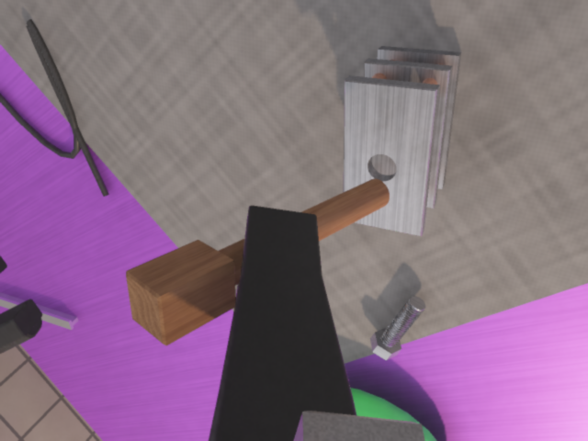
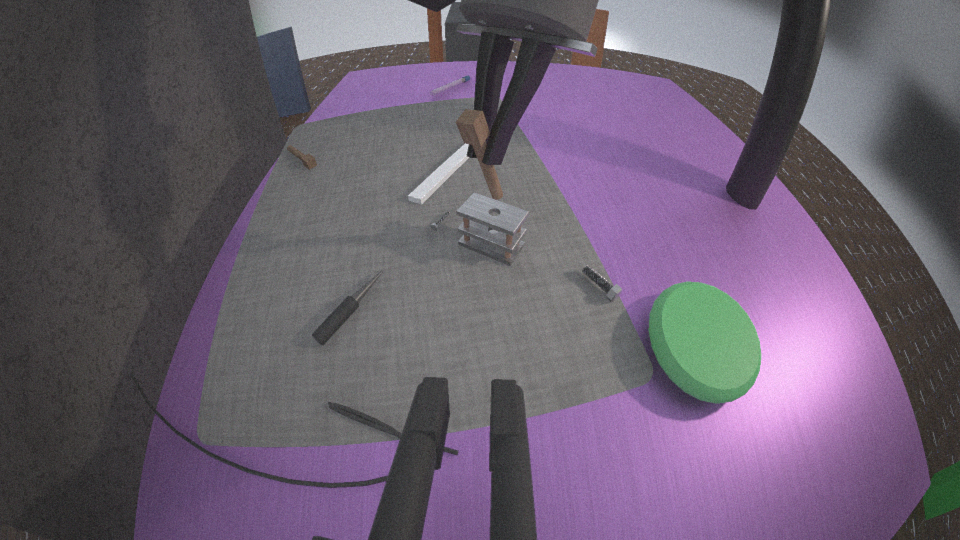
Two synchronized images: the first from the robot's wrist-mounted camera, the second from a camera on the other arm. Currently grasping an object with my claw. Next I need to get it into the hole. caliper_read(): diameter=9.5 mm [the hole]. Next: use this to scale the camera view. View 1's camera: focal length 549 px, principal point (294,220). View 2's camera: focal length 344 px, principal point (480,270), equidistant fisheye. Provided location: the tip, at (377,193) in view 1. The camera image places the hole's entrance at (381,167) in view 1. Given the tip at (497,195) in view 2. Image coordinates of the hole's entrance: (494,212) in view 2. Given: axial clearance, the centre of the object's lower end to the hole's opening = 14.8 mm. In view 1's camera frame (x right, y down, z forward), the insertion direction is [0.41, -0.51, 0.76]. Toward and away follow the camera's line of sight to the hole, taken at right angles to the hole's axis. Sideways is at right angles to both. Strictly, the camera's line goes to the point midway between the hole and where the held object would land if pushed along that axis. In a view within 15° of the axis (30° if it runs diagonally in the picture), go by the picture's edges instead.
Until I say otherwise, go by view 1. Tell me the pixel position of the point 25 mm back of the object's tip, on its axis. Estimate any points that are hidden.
(320,221)
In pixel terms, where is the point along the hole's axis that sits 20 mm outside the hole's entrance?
(361,198)
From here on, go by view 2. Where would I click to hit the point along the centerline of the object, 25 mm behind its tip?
(489,173)
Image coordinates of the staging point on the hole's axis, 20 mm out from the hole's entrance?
(495,191)
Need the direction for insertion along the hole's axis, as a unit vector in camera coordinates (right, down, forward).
[0.00, 0.65, 0.76]
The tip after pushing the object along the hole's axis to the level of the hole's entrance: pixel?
(496,210)
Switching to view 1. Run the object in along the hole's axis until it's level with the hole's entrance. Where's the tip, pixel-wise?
(391,170)
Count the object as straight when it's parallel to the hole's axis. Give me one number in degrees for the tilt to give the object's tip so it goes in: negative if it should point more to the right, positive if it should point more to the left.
+20°
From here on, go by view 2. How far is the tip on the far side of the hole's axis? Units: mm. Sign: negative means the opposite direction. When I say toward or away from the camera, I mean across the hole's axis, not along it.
2.5
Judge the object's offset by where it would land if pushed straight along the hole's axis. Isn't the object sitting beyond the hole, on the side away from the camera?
Yes
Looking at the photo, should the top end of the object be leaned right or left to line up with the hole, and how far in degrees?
Right, 14°
